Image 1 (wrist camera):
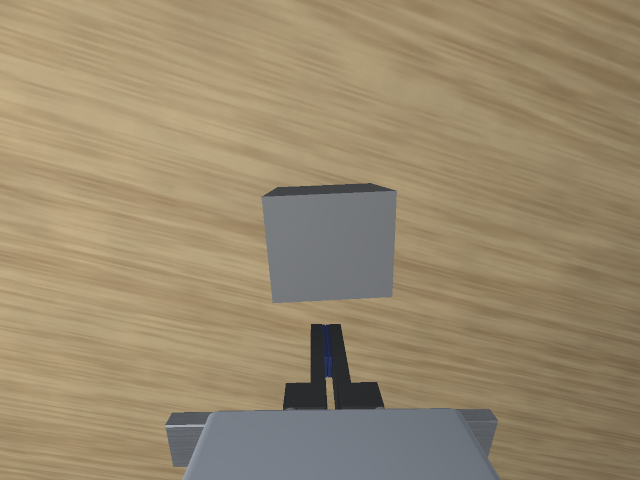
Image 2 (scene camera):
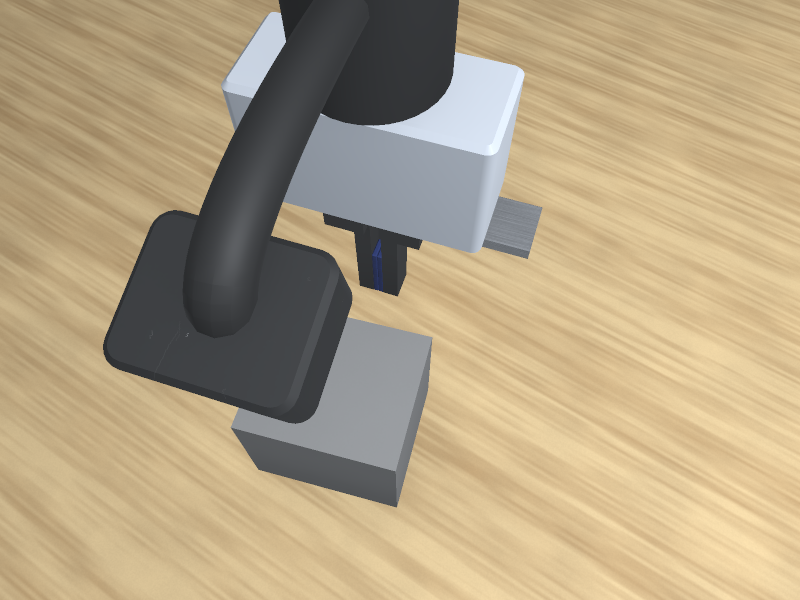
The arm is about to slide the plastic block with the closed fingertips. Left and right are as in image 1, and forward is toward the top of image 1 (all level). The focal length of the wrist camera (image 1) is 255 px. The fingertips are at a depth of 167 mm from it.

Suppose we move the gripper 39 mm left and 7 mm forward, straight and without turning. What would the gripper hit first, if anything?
Nothing
